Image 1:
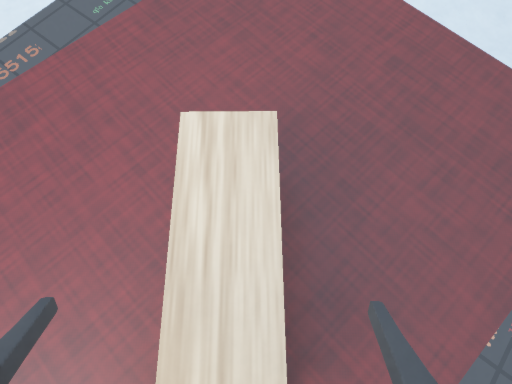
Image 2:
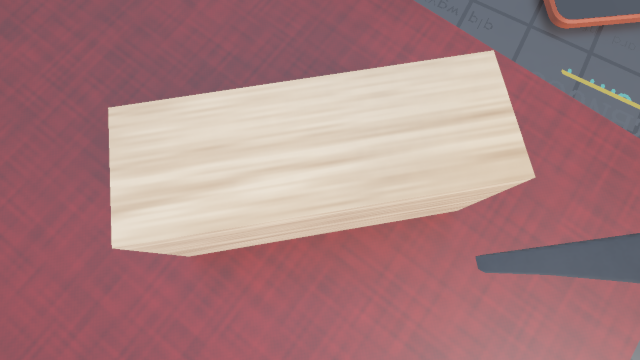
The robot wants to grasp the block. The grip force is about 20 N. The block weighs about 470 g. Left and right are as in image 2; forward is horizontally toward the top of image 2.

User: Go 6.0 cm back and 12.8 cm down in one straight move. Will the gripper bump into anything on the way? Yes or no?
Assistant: Yes
